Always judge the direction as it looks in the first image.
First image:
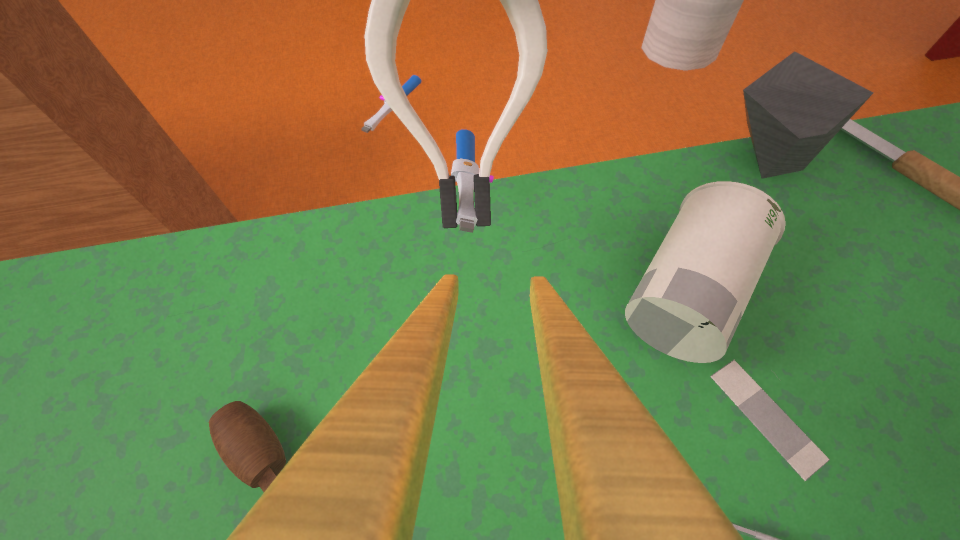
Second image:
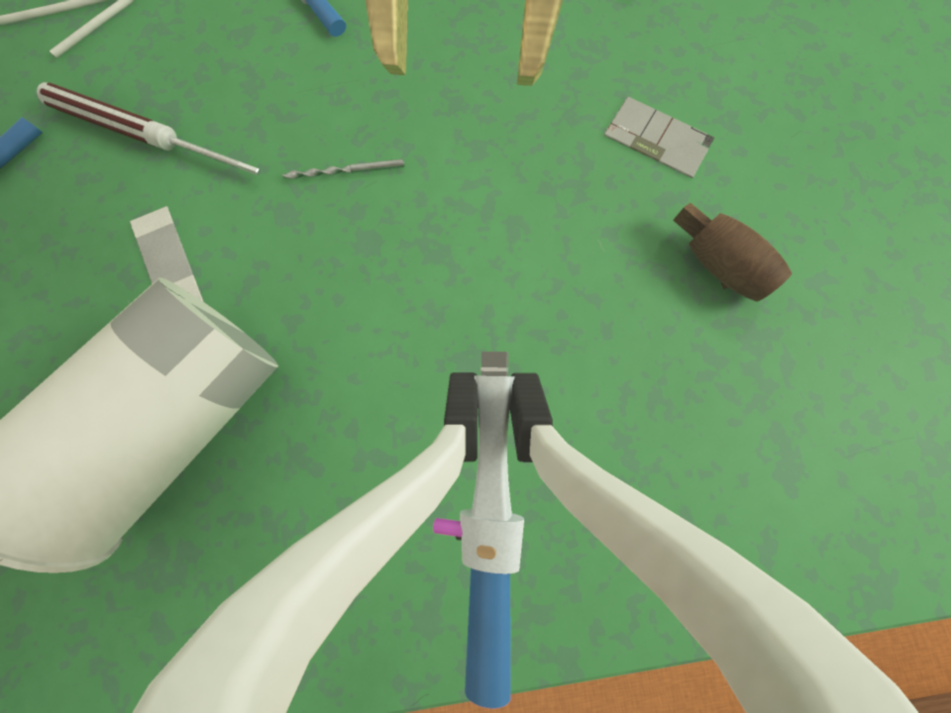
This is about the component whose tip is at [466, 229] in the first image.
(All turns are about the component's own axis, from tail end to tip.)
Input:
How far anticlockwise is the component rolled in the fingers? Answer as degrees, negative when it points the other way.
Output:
-18
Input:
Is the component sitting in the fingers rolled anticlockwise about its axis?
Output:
No
